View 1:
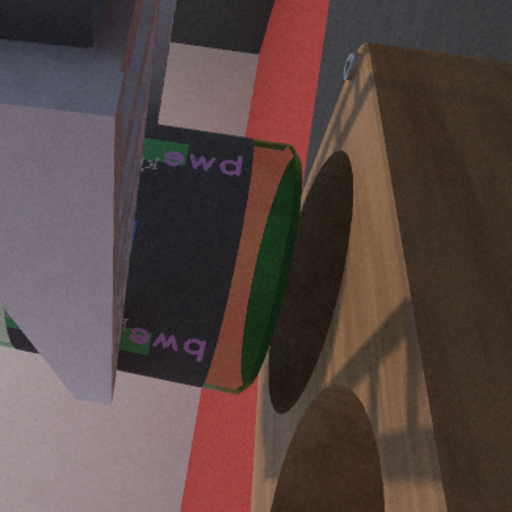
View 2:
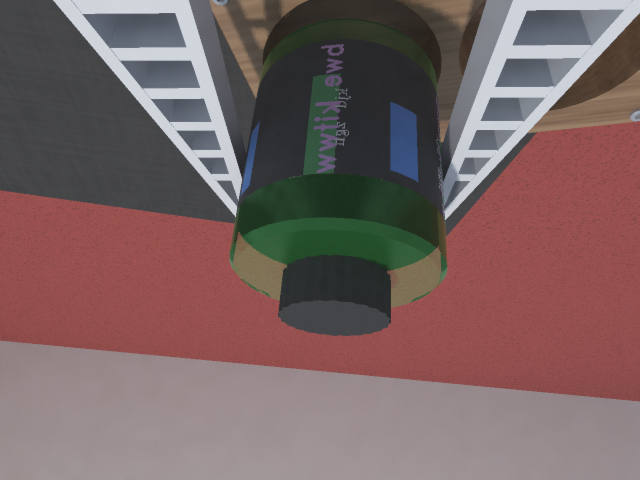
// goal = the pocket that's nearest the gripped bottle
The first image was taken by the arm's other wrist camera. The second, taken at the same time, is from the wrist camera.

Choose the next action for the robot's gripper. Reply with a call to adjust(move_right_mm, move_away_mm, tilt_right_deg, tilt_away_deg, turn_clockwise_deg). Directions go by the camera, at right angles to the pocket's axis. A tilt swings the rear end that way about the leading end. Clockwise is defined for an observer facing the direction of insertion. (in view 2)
adjust(0.8, 0.4, 0, -1, 0)
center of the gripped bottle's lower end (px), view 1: (267, 274)
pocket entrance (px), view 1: (303, 284)
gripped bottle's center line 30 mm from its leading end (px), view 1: (144, 251)
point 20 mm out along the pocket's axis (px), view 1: (219, 268)
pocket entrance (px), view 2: (350, 73)
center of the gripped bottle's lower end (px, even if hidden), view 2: (347, 90)
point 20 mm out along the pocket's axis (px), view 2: (348, 116)
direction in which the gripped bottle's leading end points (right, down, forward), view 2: [0.07, -0.89, 0.46]
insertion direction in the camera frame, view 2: [0.07, -0.88, 0.47]
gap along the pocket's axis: 9 mm
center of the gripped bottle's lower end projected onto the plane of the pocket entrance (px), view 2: (348, 72)
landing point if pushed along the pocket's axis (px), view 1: (304, 281)
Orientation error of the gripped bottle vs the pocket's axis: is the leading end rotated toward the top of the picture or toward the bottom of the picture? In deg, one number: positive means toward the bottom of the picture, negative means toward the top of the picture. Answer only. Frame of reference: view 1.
0
